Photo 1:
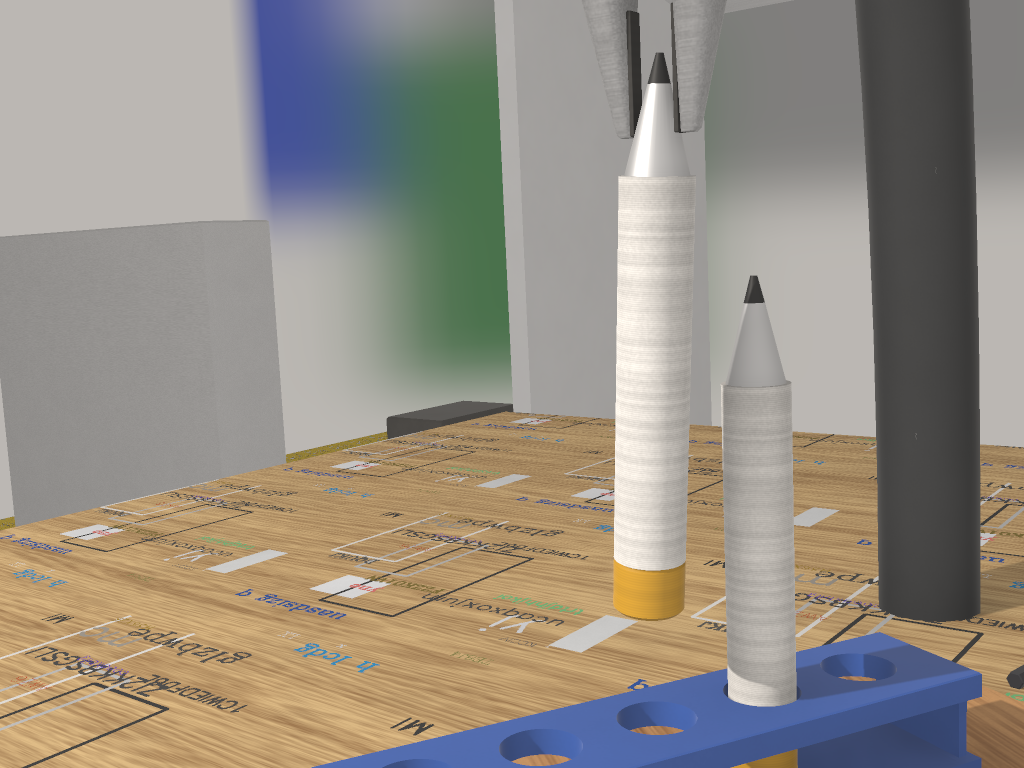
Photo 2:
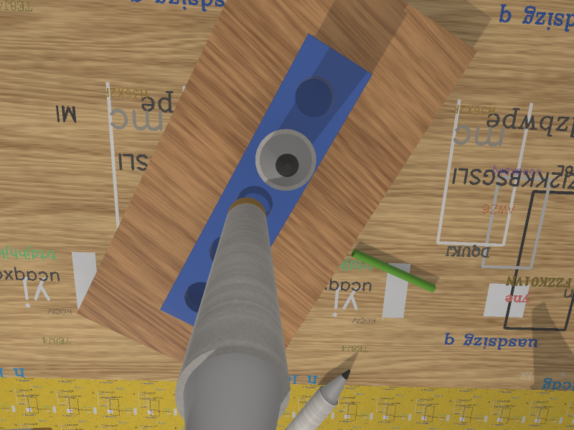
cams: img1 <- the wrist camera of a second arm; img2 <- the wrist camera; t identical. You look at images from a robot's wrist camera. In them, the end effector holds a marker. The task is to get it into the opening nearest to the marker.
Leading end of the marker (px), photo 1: (648, 608)
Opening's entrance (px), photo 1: (656, 717)
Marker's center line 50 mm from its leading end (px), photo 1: (652, 421)
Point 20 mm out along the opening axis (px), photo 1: (654, 644)
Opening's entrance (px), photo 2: (254, 204)
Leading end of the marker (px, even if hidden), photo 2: (247, 215)
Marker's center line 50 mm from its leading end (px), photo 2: (244, 253)
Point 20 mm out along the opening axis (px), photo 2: (251, 211)
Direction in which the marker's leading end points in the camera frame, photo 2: [-0.10, -0.26, 0.96]
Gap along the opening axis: 3.0 cm
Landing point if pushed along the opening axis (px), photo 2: (252, 204)
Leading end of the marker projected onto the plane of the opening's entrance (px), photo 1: (652, 716)
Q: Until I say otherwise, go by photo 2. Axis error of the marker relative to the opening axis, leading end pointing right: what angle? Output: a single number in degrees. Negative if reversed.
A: -5
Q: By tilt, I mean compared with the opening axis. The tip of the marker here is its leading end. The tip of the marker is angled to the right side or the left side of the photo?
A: It is angled to the left side.
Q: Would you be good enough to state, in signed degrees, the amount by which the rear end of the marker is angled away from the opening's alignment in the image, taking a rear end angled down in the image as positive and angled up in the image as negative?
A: +3°
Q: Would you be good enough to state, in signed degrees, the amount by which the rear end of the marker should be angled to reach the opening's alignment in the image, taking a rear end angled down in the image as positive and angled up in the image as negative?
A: -3°
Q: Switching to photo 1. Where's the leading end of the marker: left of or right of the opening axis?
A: Left
